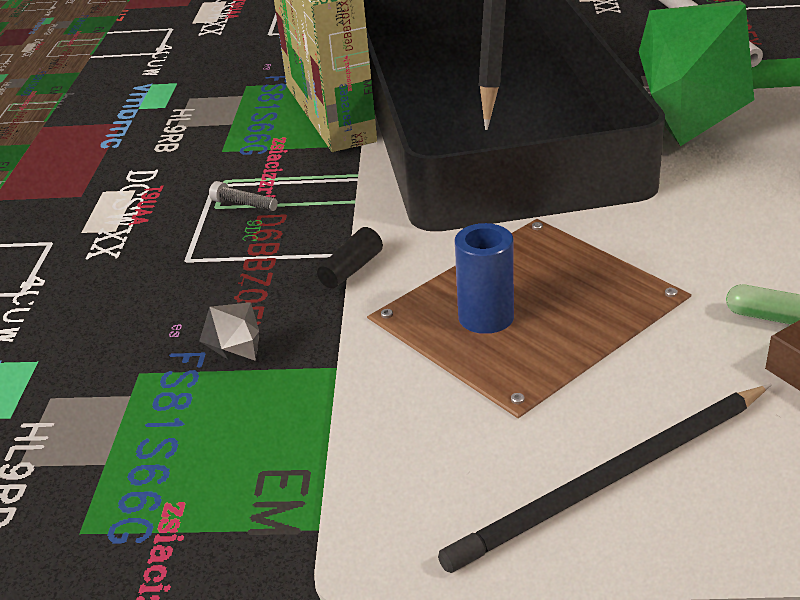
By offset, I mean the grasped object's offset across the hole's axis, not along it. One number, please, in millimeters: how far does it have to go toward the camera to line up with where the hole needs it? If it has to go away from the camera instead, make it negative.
+1 mm
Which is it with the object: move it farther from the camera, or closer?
Move it closer to the camera, 1 mm.
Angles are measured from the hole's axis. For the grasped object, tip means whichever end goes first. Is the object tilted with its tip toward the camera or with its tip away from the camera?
It's tilted 14.1° with its tip toward the camera.
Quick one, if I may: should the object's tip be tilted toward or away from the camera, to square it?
Away
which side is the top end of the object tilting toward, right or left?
right
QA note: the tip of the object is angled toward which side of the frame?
Left
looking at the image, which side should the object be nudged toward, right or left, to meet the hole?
left
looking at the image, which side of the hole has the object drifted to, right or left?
right
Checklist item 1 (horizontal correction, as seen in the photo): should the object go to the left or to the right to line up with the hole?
Left
